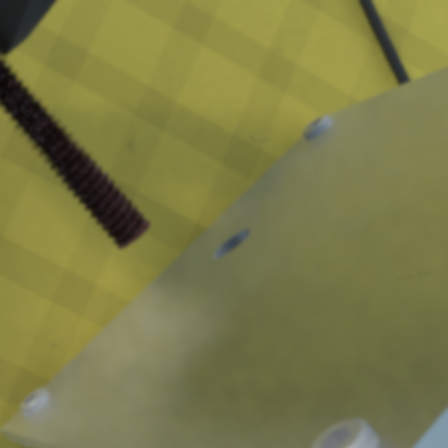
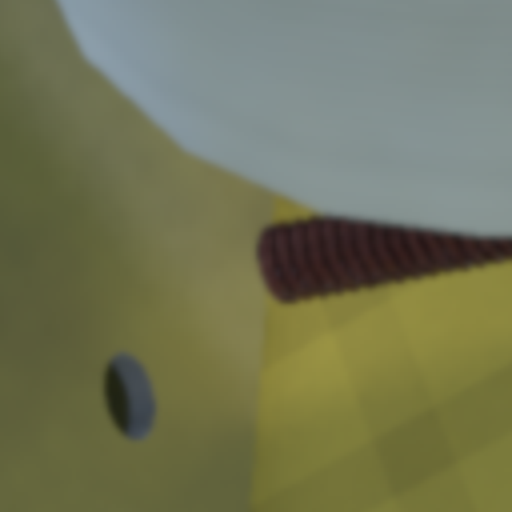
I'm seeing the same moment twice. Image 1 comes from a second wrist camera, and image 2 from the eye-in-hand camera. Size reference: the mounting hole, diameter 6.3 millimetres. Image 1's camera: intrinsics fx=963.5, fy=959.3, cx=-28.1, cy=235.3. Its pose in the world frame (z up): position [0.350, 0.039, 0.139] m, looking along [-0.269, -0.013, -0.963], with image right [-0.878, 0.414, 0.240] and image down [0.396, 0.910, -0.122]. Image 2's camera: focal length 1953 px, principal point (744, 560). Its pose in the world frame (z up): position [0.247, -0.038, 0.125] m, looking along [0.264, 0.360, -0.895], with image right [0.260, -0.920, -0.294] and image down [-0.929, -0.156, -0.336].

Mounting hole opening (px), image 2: (130, 396)
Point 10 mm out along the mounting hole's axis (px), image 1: (186, 189)
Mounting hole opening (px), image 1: (231, 243)
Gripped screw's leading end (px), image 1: (135, 236)
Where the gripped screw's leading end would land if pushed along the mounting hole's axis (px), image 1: (180, 289)
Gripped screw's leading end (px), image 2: (275, 265)
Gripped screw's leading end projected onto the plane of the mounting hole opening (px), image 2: (156, 286)
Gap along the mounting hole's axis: 9.8 mm
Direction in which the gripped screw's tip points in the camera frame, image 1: [0.66, 0.75, 0.07]
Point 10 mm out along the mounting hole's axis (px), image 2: (255, 376)
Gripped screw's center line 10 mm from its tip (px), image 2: (402, 240)
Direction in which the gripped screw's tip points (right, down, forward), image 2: [-0.95, 0.13, 0.27]
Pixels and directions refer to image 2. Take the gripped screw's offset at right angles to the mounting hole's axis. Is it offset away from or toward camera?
Away
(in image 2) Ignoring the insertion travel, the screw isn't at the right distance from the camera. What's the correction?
Bring it closer to the camera.
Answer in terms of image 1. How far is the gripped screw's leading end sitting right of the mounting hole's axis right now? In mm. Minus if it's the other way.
-9.5
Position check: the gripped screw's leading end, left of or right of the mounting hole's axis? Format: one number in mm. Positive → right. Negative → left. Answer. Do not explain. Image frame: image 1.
-9.5
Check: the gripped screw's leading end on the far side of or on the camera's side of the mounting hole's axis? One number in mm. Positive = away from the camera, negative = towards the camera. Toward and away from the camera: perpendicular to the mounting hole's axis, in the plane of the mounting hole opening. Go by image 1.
-2.5
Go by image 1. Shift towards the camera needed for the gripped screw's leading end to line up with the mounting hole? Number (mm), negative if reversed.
-2.5
